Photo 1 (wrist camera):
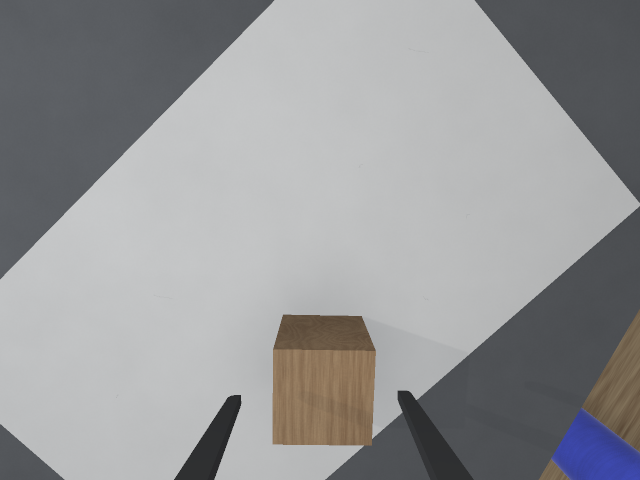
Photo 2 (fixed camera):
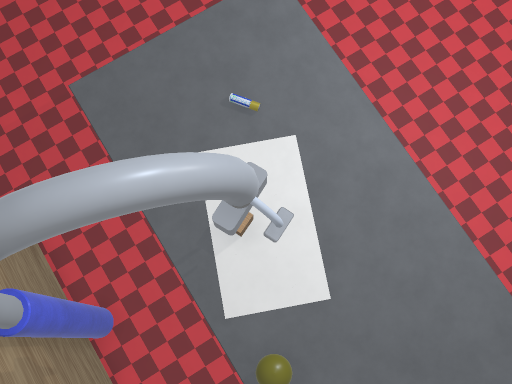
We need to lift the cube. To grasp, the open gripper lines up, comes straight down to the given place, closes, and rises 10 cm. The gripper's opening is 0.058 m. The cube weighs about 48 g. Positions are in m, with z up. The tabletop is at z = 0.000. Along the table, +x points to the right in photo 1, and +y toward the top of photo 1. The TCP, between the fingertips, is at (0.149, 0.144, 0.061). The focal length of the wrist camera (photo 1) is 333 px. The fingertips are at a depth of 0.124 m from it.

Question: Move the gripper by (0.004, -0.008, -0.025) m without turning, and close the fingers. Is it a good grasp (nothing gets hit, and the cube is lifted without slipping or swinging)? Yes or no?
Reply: Yes
